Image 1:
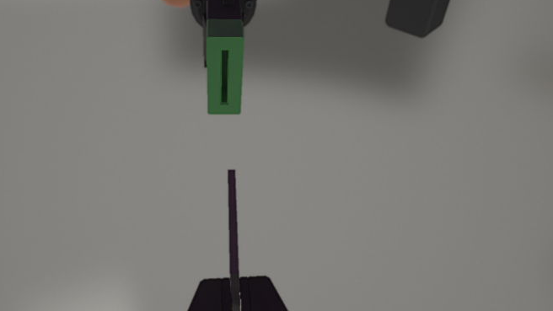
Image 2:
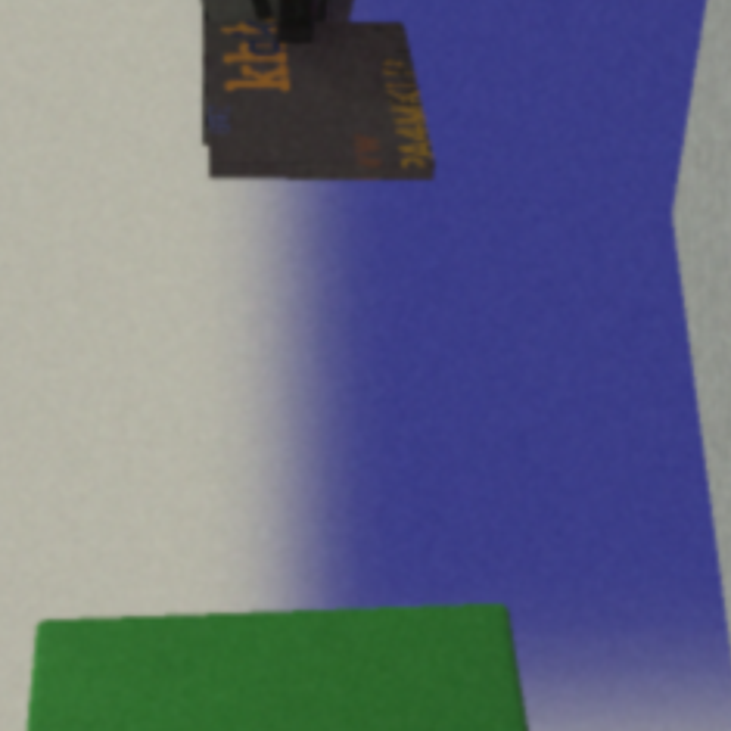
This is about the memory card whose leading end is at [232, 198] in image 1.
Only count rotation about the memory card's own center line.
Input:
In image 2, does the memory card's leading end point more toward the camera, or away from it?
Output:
Toward
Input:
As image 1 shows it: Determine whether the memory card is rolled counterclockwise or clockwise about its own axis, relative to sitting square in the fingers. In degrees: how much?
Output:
0.0°
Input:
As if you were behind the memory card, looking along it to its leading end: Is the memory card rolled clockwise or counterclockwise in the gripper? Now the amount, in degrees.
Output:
0.0°
